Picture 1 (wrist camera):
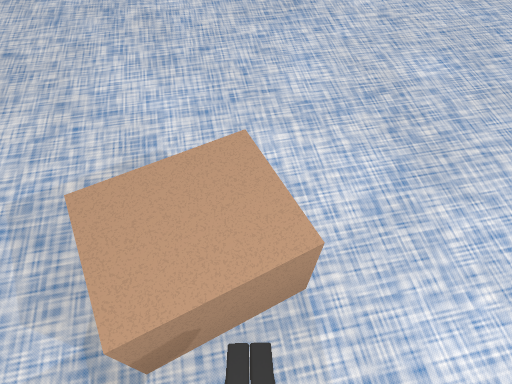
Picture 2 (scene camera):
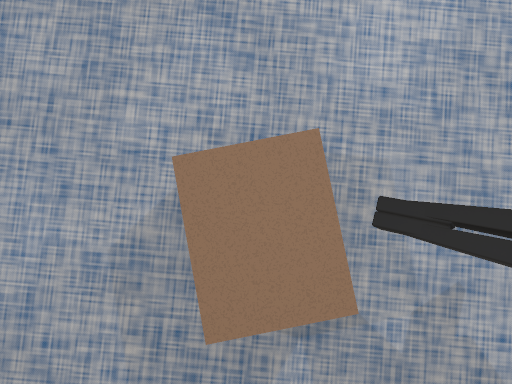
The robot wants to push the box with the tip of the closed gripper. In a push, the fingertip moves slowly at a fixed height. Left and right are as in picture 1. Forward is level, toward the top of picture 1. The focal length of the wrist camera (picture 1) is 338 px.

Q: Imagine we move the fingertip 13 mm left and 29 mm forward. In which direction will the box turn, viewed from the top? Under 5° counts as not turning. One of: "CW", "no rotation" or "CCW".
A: no rotation

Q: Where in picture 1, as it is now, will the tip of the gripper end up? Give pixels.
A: (215, 268)
